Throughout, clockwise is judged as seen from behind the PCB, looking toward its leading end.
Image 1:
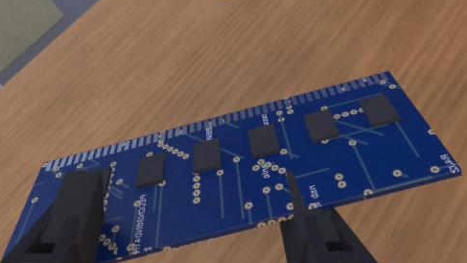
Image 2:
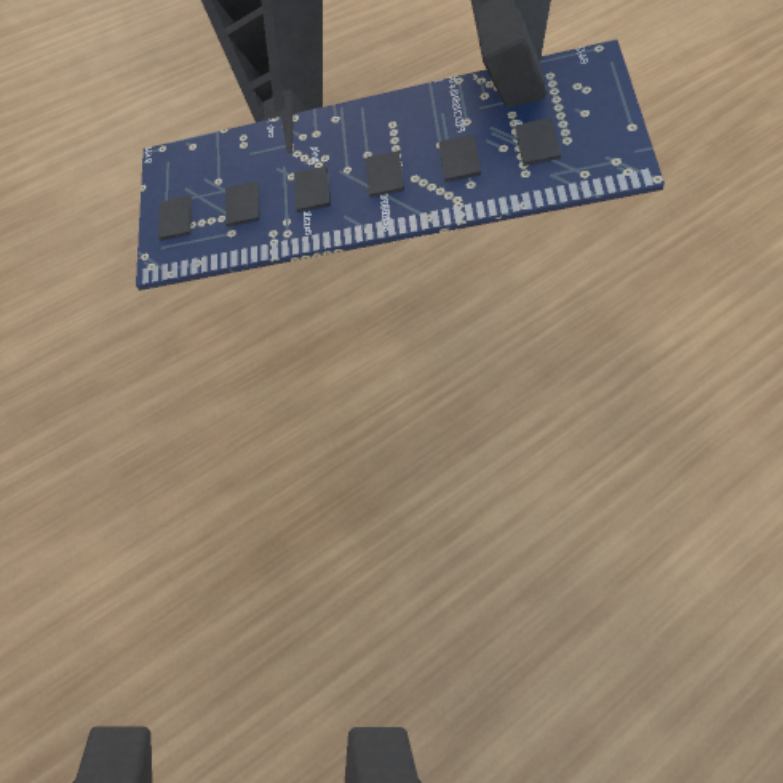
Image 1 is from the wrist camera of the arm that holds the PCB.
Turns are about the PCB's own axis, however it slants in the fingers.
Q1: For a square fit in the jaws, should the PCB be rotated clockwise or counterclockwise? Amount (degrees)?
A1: 18.0° clockwise
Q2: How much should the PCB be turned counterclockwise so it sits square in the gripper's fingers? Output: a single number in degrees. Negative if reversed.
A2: -18.0
